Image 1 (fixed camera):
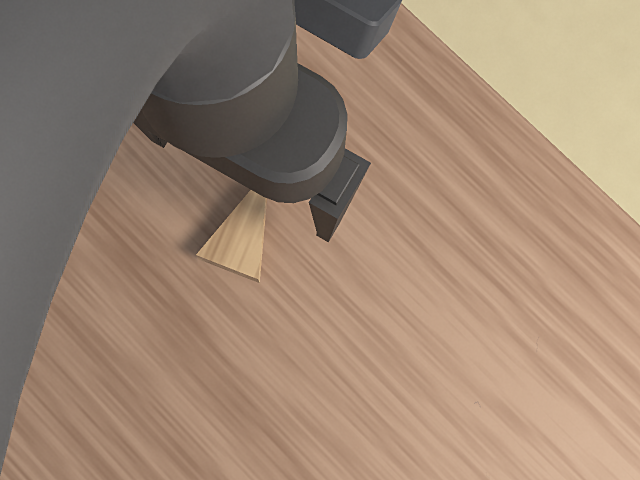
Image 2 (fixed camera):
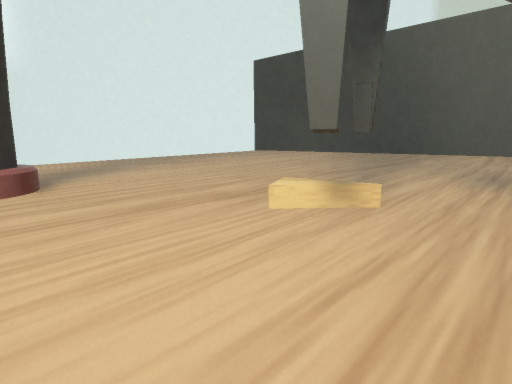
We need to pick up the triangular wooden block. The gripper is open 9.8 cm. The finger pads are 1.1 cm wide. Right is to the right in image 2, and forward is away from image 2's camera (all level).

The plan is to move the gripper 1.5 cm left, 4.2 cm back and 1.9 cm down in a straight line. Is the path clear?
Yes
